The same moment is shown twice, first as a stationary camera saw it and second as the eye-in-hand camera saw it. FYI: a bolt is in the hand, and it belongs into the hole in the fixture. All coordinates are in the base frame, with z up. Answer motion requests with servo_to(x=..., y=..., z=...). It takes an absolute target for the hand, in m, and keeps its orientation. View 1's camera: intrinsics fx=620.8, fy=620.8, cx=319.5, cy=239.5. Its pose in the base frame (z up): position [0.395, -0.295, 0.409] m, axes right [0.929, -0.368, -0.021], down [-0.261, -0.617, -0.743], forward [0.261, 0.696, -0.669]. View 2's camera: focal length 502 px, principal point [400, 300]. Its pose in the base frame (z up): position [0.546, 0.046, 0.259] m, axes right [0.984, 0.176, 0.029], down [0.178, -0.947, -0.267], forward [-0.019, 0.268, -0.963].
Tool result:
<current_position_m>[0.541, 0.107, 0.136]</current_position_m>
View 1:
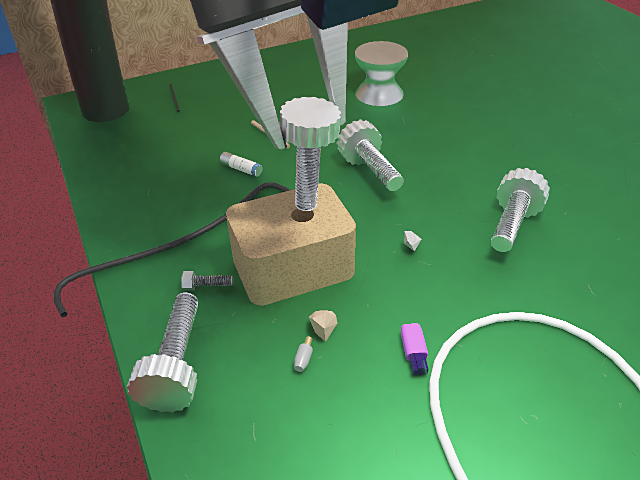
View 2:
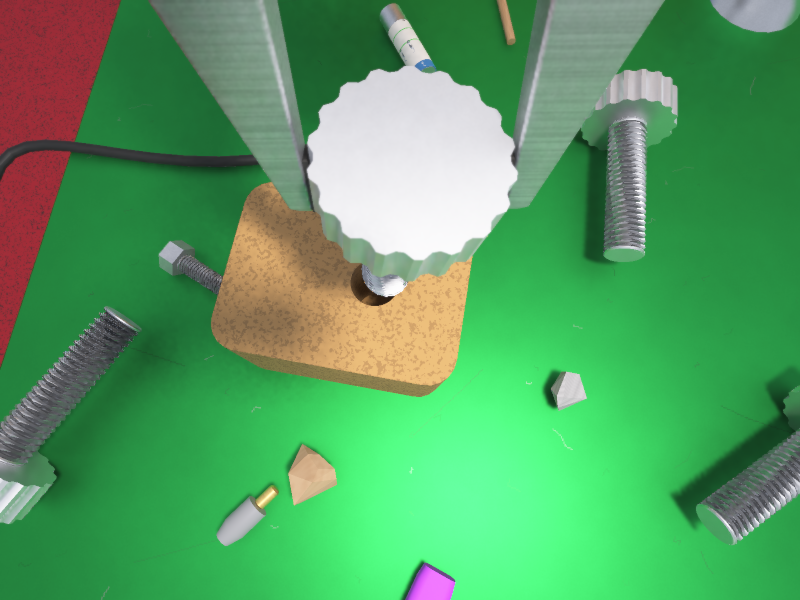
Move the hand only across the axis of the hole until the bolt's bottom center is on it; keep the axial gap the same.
servo_to(x=0.537, y=0.105, z=0.136)
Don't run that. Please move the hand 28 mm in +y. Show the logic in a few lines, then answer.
Now at [0.541, 0.107, 0.136]
Move by [0.000, 0.028, 0.000]
x: 0.541 + 0.000 = 0.541
y: 0.107 + 0.028 = 0.135
z: 0.136 + 0.000 = 0.136
Answer: servo_to(x=0.541, y=0.135, z=0.136)
